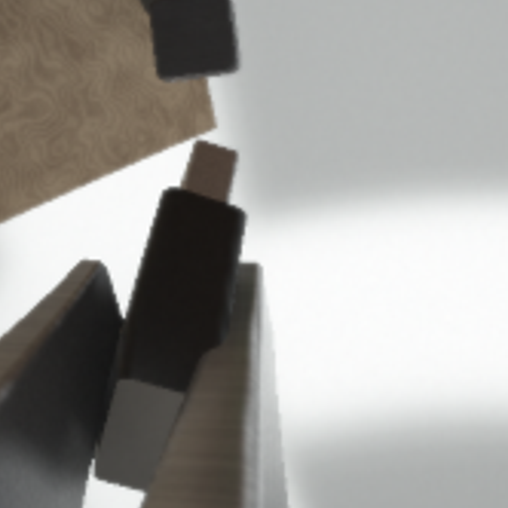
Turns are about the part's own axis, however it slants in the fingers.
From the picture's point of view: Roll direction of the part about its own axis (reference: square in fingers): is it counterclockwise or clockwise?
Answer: Clockwise
